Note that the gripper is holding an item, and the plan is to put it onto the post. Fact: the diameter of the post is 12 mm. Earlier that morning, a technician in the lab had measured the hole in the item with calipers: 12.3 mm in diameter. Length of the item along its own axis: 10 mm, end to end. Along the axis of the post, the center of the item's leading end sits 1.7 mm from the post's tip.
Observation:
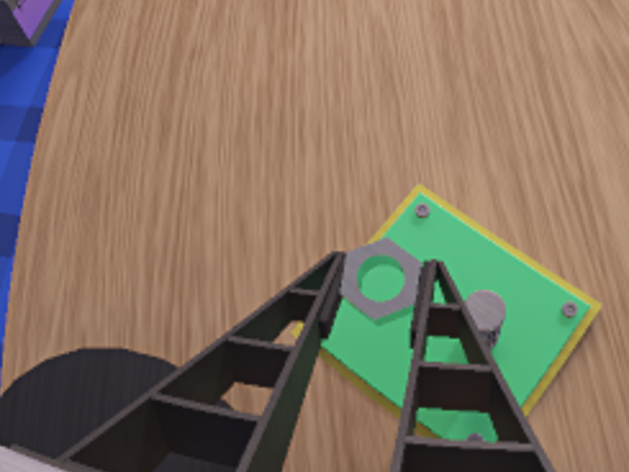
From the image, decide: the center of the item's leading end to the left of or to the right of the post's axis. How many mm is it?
27 mm left

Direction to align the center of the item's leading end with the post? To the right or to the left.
right

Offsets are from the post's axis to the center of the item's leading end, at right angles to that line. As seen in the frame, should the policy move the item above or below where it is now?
Below
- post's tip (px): [484, 310]
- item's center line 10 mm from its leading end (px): [380, 277]
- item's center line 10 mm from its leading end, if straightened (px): [379, 276]
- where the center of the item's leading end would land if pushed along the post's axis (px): [384, 288]
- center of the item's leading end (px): [384, 287]
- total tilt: 2°
